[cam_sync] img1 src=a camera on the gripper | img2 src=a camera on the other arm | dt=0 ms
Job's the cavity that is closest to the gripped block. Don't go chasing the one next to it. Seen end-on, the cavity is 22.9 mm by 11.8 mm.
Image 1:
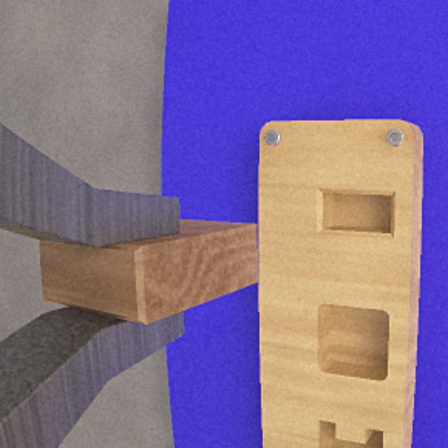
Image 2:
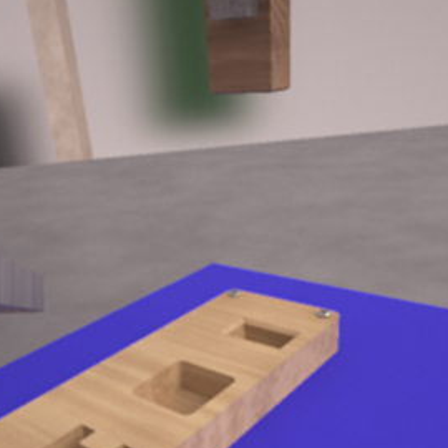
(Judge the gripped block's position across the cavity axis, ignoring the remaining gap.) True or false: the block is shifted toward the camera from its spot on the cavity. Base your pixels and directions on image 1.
False
